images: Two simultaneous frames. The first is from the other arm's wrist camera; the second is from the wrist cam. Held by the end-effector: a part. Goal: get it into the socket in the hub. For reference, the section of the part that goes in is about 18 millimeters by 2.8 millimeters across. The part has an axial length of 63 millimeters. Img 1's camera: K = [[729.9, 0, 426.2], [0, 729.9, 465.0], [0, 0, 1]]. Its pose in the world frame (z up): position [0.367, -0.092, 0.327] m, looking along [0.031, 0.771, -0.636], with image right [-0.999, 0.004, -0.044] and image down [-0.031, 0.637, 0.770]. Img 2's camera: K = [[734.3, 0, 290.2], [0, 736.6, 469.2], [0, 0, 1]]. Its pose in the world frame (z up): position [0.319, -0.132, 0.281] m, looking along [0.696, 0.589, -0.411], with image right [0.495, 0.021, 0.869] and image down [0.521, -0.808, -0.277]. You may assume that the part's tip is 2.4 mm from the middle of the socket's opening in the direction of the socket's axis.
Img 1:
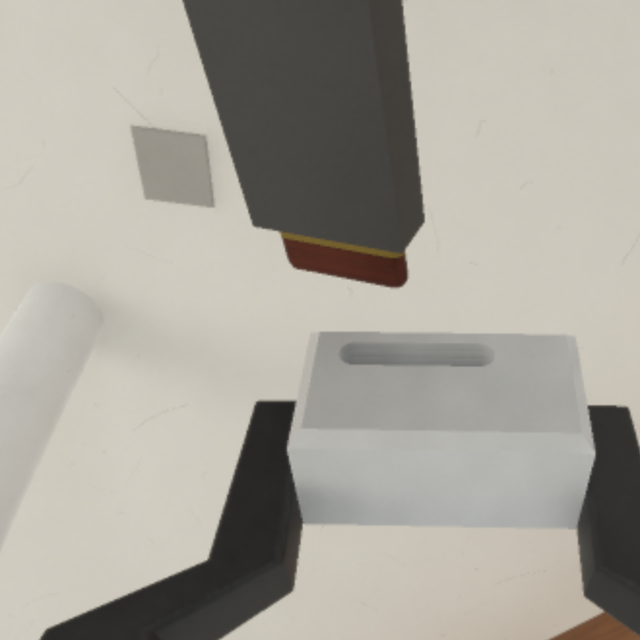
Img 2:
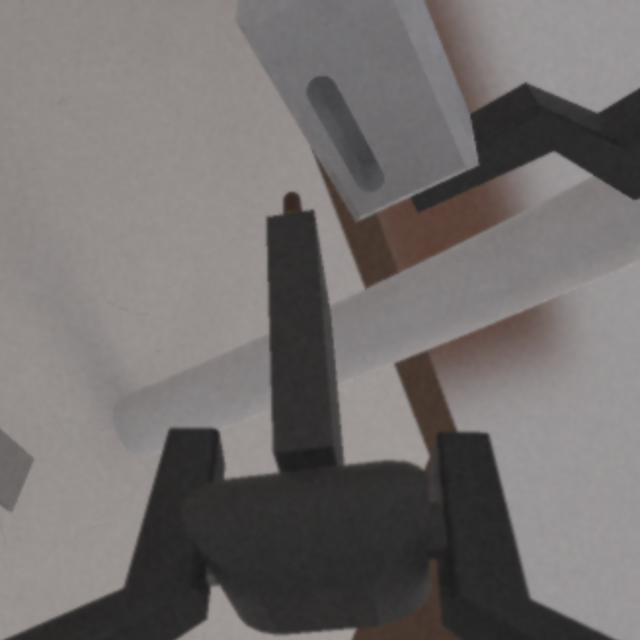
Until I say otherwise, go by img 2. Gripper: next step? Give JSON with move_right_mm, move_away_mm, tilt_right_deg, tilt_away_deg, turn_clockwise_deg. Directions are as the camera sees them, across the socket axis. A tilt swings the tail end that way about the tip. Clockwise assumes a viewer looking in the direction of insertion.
{"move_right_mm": 6.9, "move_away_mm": -15.3, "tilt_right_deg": -5, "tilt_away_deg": -3, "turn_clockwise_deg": -22}
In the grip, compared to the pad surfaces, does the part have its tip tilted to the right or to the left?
Left
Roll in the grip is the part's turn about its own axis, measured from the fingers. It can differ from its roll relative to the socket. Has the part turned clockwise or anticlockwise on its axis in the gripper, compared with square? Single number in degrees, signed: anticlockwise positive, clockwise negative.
7
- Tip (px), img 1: [347, 272]
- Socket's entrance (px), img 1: [417, 354]
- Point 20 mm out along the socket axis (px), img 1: [414, 205]
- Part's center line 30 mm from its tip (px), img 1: [297, 30]
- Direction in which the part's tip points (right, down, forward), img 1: [0.09, 0.62, 0.78]
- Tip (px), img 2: [298, 236]
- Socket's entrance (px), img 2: [347, 137]
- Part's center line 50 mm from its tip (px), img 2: [316, 511]
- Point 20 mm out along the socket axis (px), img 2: [347, 224]
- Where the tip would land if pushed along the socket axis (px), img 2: [299, 227]
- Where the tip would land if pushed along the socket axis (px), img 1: [349, 287]
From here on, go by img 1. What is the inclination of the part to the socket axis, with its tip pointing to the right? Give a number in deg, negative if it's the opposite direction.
5
